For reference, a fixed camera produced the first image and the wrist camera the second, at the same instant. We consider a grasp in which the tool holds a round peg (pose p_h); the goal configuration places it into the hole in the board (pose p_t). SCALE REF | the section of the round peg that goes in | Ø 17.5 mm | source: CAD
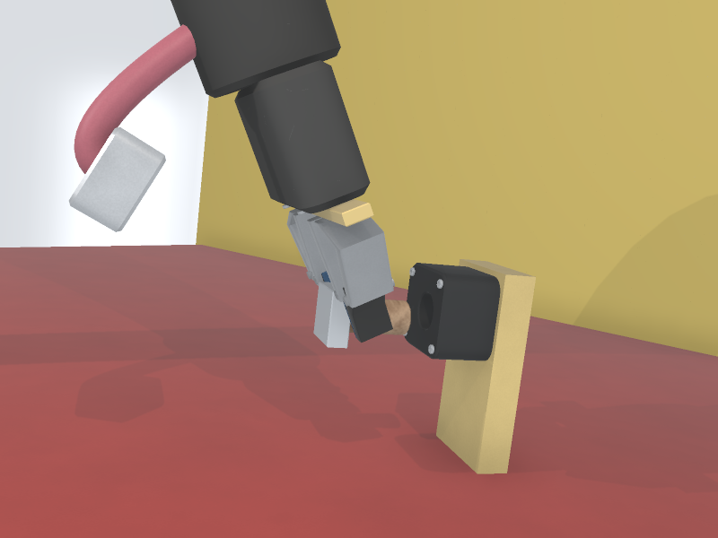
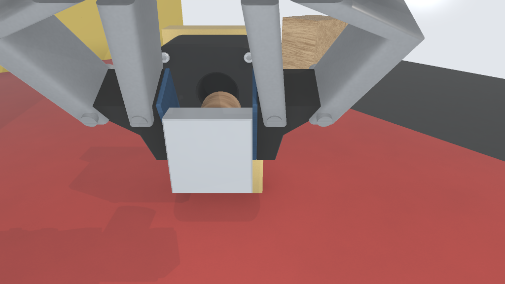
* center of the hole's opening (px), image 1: (425, 310)
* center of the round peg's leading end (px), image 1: (405, 317)
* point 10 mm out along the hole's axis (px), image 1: (407, 309)
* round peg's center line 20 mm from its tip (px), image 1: (368, 315)
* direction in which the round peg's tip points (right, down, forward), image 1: [0.95, 0.07, 0.31]
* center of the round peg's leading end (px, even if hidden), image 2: (221, 109)
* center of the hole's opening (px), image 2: (217, 93)
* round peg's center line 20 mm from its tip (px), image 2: (217, 128)
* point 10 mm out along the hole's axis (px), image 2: (215, 100)
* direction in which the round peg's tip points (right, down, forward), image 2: [0.00, -0.45, 0.89]
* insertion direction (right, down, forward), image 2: [0.00, -0.45, 0.89]
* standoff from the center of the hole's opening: 12 mm
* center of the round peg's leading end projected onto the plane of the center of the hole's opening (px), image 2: (223, 101)
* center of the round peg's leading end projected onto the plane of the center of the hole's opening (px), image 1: (426, 319)
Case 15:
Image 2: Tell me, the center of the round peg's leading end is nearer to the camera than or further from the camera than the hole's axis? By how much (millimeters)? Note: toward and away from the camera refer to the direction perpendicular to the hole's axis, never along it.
further, 3 mm
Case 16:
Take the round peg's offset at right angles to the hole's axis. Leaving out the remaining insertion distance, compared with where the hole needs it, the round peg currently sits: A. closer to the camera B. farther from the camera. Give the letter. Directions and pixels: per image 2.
B
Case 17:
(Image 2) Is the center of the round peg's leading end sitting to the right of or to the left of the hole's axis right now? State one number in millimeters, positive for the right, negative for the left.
4
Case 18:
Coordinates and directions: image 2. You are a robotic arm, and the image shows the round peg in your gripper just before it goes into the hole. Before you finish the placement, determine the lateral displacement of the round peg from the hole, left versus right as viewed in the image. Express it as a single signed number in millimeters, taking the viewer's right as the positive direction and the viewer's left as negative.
+4 mm
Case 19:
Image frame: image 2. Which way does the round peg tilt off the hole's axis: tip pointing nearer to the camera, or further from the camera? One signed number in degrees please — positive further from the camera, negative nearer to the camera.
0
